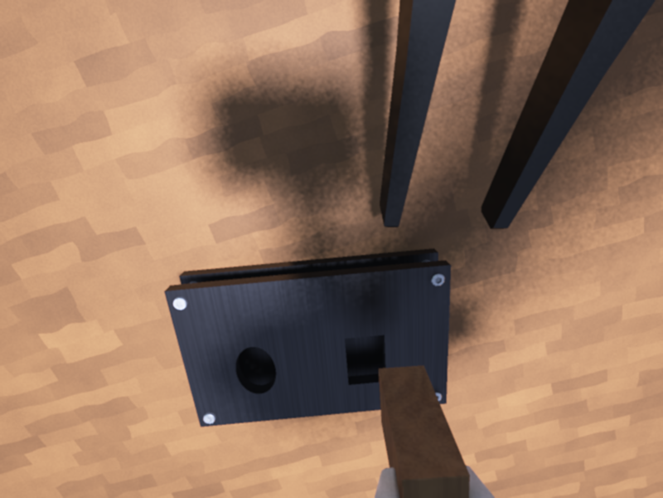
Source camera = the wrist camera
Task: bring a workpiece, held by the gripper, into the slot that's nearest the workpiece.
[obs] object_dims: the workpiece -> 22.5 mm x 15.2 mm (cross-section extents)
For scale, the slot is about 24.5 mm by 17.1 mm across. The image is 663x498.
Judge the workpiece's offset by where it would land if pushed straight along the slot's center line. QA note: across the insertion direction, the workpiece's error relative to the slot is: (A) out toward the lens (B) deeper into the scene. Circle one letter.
A

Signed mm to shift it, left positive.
10.1 mm

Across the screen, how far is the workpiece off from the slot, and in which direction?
10.1 mm to the right

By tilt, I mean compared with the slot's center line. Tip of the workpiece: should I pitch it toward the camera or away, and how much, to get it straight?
Toward, 2°

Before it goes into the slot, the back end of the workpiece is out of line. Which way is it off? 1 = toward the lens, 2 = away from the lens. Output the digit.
1

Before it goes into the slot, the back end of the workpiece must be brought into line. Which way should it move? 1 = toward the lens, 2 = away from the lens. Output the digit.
2

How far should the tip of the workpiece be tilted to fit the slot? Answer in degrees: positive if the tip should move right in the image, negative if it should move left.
-2°

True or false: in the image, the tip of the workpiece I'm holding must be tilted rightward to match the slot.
False
